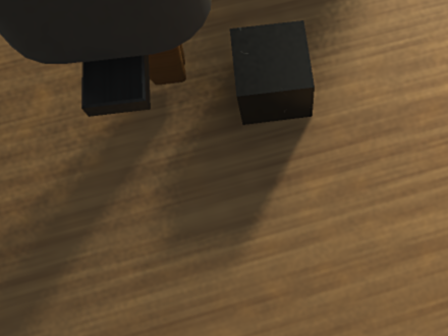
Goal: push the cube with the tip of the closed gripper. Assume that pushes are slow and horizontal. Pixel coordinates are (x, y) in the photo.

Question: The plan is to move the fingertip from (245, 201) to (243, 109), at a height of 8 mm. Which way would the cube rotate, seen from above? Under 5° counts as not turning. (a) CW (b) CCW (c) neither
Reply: a
